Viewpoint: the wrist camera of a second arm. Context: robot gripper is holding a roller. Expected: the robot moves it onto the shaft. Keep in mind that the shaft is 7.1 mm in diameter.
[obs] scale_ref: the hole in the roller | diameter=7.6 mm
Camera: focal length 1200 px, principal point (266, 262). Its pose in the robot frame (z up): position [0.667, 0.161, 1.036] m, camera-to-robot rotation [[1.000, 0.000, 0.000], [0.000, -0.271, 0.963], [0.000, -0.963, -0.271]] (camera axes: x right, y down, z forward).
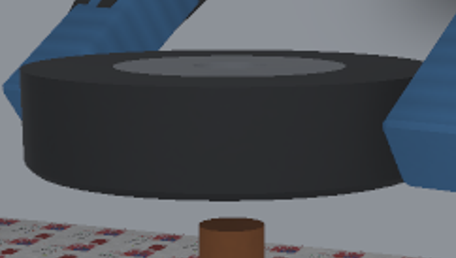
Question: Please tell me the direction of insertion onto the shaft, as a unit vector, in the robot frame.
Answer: [0.00, -0.02, -1.00]

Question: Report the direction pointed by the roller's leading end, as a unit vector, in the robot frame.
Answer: [0.00, -0.02, -1.00]

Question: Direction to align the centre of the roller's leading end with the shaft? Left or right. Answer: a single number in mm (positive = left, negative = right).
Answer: 0

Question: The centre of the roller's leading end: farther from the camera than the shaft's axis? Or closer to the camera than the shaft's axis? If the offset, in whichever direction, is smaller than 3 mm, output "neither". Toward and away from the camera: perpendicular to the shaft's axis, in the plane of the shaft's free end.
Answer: neither

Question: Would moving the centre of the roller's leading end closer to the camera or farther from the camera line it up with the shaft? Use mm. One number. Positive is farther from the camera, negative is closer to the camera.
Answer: 0

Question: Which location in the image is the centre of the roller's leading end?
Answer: (230, 162)

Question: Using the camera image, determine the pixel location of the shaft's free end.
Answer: (231, 224)

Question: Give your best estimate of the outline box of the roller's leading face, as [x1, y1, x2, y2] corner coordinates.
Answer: [25, 133, 434, 202]

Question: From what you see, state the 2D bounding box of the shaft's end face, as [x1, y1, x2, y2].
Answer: [198, 217, 264, 231]

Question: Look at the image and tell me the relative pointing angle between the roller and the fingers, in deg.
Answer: 54 degrees

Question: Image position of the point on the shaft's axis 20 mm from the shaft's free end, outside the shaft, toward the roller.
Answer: (230, 34)

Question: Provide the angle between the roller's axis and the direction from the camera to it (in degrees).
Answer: 80 degrees

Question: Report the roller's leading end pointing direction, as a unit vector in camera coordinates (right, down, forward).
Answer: [0.00, 0.97, 0.25]

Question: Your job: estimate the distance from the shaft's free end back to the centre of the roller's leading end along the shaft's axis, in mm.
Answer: 7 mm

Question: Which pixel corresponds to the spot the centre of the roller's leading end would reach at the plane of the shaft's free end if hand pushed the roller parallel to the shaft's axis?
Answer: (230, 224)
